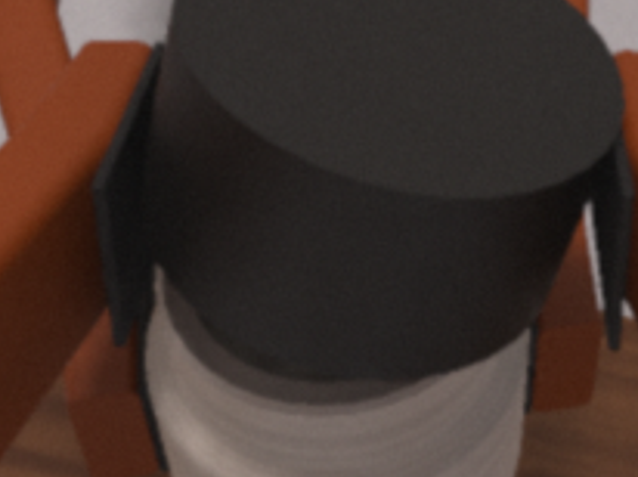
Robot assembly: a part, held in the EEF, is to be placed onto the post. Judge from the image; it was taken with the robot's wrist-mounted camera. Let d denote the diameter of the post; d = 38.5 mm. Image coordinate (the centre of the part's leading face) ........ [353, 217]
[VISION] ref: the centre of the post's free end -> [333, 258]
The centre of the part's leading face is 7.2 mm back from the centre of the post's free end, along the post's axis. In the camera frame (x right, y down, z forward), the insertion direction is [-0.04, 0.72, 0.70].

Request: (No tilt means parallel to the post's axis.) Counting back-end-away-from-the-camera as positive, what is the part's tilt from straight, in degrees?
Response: 7 degrees

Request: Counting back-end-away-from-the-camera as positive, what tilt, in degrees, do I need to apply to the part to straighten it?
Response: -7 degrees

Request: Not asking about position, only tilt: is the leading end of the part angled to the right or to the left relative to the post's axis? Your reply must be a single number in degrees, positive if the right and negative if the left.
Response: -15
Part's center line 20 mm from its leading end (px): [397, 69]
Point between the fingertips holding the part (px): [384, 119]
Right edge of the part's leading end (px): [549, 237]
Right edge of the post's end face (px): [499, 242]
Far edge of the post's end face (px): [325, 135]
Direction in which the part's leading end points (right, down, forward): [-0.29, 0.78, 0.55]
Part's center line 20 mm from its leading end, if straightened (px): [344, 84]
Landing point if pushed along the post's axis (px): [356, 258]
